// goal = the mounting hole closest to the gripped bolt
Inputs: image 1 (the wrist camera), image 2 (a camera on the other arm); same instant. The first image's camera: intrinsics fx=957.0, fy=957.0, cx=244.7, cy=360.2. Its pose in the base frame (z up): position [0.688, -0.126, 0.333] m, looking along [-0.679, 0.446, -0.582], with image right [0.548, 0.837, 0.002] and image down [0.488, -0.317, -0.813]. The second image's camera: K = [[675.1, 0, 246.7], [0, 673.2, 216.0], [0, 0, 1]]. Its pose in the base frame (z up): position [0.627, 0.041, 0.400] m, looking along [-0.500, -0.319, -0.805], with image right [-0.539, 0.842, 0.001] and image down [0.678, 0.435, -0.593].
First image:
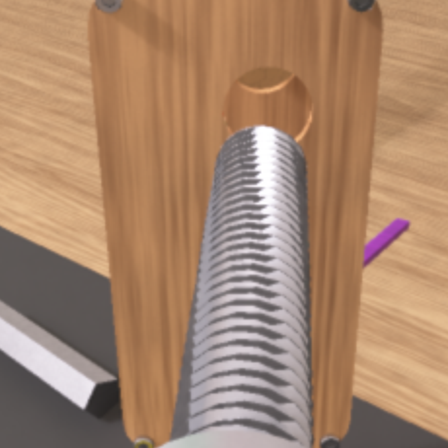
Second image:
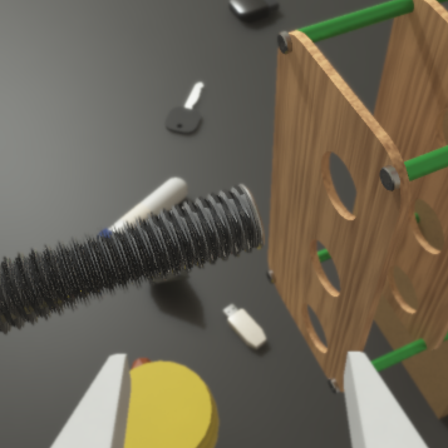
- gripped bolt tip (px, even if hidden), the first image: (260, 167)
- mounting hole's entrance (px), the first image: (267, 111)
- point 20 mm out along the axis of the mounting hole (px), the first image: (271, 145)
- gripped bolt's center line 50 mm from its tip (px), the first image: (252, 289)
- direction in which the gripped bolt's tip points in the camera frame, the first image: [0.04, -0.58, 0.81]
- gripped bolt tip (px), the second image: (252, 216)
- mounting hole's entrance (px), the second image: (339, 186)
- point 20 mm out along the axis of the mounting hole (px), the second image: (276, 209)
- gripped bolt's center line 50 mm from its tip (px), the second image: (77, 271)
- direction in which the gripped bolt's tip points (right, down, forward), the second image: [0.93, -0.30, 0.22]
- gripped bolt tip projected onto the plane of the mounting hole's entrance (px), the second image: (333, 185)
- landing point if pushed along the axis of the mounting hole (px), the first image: (257, 120)

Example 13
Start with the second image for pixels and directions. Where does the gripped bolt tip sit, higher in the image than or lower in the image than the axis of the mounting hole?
higher

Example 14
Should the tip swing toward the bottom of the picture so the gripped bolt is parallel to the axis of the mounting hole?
no

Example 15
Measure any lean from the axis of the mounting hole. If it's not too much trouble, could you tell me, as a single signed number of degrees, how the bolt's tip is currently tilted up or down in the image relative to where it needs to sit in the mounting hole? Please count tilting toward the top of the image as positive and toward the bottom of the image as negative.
-2.9°

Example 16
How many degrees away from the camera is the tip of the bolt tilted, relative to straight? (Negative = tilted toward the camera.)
-1.9°

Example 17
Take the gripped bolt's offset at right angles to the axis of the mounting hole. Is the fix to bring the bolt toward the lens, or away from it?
Toward the lens, 3.3 mm.

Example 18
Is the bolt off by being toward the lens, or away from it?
Away from the lens, 3.3 mm.
